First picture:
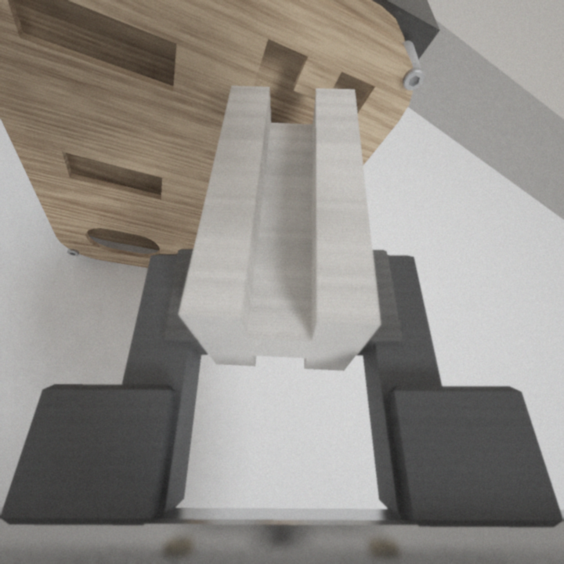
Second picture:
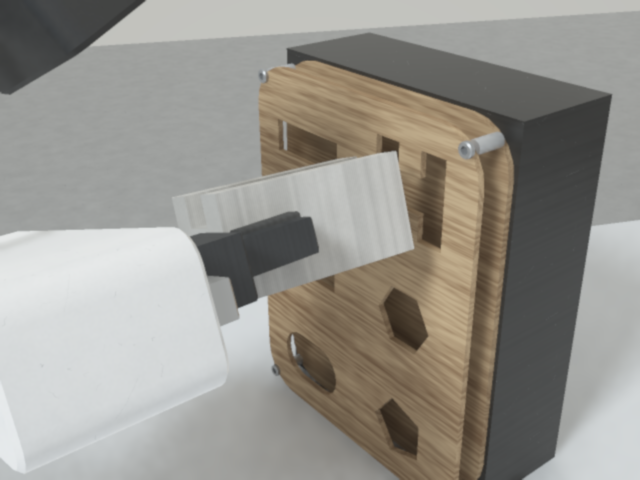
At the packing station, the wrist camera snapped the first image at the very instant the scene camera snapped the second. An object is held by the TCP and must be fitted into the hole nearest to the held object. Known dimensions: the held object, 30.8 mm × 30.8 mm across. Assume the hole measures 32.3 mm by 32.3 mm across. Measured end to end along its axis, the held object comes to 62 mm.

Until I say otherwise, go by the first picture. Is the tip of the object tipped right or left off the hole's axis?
Right

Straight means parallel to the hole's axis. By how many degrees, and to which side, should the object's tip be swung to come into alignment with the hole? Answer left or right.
3 degrees, left

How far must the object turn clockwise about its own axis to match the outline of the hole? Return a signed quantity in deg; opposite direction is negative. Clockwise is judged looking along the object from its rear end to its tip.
21

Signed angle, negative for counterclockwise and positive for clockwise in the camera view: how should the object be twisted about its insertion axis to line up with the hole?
21°

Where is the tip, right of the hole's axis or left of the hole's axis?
Left

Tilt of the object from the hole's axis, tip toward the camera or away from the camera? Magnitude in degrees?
Away, 3 degrees

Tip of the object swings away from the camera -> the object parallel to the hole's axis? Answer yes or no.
No
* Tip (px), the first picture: [291, 142]
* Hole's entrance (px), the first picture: [300, 116]
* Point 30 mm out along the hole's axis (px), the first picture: [302, 189]
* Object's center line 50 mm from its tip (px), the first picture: [282, 293]
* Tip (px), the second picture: [375, 201]
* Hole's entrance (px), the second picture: [408, 192]
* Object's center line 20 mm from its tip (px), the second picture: [325, 215]
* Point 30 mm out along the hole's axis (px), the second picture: [337, 217]
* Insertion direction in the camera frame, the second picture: [0.79, -0.28, 0.54]
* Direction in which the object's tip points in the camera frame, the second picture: [0.83, -0.24, 0.51]
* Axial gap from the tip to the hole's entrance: 12 mm
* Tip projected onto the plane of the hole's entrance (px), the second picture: [402, 192]
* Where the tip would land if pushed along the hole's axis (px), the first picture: [290, 115]

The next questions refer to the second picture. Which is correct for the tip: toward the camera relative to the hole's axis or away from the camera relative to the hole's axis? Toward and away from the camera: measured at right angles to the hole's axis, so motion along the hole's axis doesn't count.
Away

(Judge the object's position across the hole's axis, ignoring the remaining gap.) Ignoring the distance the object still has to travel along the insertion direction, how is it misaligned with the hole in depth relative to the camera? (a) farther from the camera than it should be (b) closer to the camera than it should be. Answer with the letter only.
a
